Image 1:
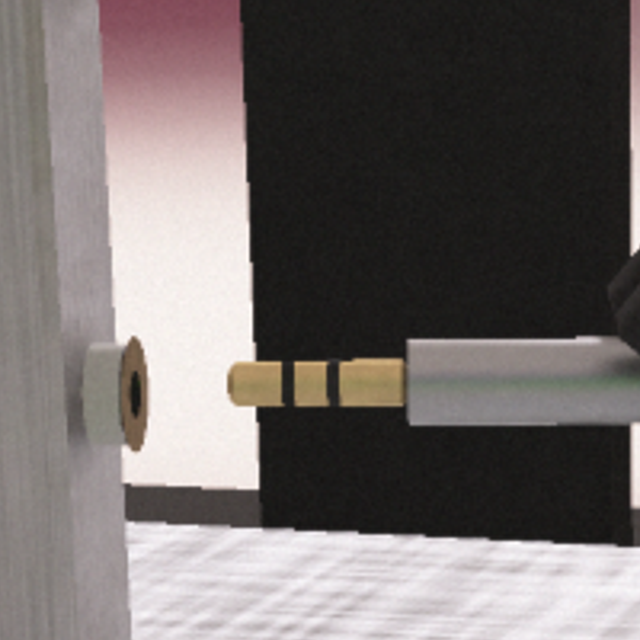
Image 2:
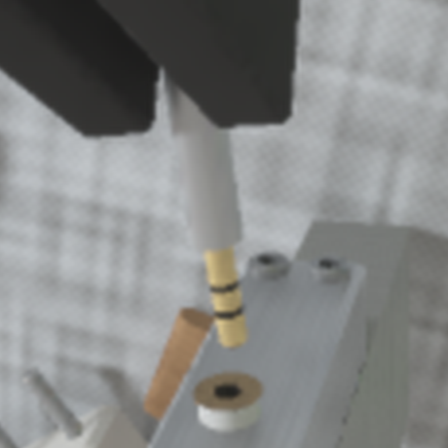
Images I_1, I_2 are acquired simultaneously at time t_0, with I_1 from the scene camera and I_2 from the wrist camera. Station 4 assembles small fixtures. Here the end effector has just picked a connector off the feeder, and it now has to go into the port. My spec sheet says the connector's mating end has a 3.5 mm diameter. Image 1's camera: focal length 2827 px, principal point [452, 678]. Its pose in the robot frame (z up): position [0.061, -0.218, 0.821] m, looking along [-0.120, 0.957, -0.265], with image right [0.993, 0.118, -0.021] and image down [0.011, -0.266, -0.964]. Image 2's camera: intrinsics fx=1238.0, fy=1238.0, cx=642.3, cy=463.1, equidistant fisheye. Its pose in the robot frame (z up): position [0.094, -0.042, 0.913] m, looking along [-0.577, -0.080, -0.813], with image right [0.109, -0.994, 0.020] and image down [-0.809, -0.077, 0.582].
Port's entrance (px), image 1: [135, 394]
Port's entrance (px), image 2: [227, 391]
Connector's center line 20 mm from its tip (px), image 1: [486, 382]
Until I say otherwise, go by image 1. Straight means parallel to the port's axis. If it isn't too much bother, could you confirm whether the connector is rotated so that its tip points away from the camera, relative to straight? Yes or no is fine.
No
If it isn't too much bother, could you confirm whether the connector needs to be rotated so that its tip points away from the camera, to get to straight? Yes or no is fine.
Yes
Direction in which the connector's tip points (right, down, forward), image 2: [-0.01, 0.82, 0.57]
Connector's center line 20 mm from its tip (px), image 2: [209, 192]
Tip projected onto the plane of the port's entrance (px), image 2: [239, 397]
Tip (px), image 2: [234, 342]
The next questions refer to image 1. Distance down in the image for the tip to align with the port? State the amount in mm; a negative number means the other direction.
1
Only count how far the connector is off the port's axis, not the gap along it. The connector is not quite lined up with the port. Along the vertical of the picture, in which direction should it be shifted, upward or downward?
Downward
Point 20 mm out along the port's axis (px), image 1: [386, 394]
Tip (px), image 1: [229, 384]
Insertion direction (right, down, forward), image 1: [-0.99, -0.01, 0.12]
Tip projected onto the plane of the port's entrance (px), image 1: [129, 384]
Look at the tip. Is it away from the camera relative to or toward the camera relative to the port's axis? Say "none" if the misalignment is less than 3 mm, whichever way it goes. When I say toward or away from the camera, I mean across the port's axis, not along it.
none
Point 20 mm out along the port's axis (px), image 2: [217, 249]
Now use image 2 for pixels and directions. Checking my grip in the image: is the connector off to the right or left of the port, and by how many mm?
Right, 1 mm
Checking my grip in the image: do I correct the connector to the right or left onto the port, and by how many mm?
Left, 1 mm
